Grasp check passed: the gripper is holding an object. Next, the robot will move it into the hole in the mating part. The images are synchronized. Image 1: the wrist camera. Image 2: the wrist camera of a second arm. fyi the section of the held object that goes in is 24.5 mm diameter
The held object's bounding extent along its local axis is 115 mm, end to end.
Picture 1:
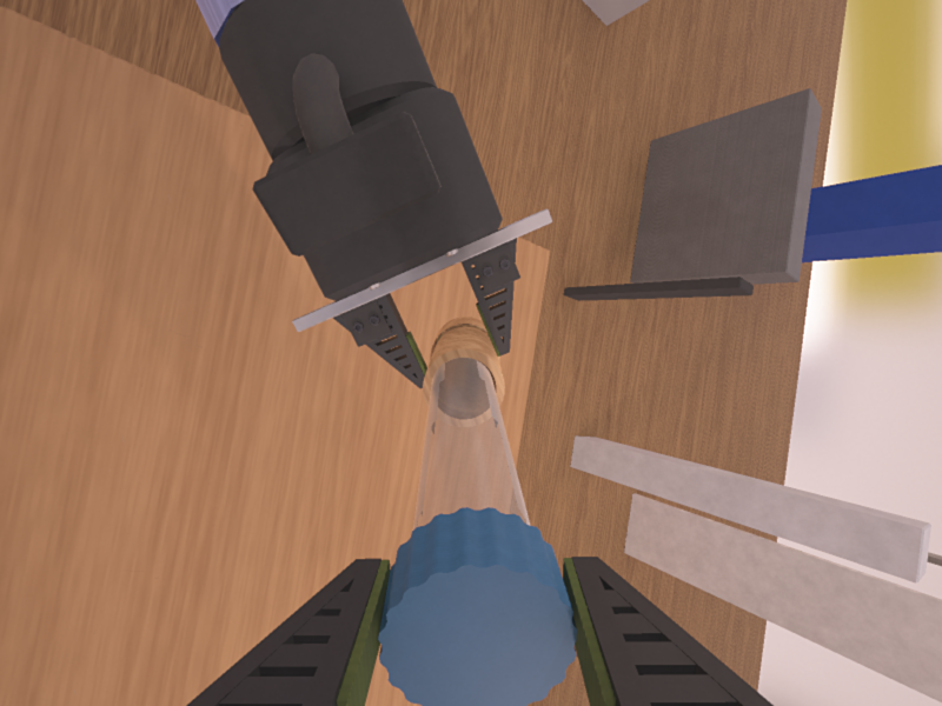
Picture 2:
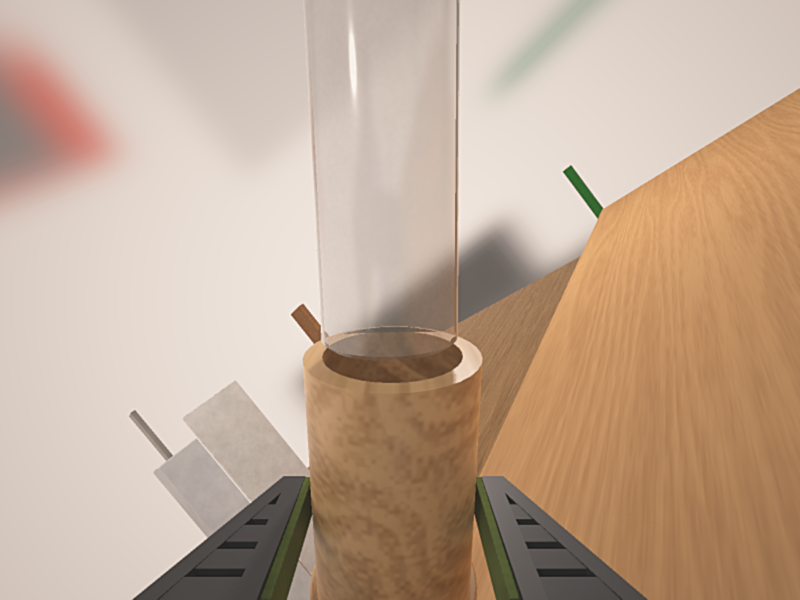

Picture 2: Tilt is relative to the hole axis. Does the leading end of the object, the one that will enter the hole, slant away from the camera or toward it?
toward
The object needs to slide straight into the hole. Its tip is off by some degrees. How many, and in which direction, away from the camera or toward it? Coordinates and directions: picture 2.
3.6 degrees, toward the camera.
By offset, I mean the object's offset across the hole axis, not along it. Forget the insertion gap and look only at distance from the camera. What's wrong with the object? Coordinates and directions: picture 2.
Too close to the camera.
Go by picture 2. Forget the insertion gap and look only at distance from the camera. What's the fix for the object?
Move it away from the camera.
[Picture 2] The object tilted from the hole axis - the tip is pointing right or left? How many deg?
Right, 0.9°
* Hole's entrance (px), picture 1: (463, 388)
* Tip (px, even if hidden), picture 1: (462, 385)
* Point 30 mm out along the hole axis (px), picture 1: (462, 415)
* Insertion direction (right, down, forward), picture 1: [0.00, -0.23, 0.97]
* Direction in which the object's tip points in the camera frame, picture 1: [-0.04, -0.28, 0.96]
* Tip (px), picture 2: (390, 341)
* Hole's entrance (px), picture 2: (392, 352)
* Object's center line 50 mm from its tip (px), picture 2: (383, 41)
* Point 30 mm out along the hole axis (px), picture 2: (392, 189)
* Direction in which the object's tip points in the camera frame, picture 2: [0.02, 0.99, 0.17]
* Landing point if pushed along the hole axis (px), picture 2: (390, 357)
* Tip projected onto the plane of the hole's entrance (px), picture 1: (462, 383)
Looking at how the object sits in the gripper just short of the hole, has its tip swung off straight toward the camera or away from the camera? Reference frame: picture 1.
Its tip has swung 2.7° toward the camera.
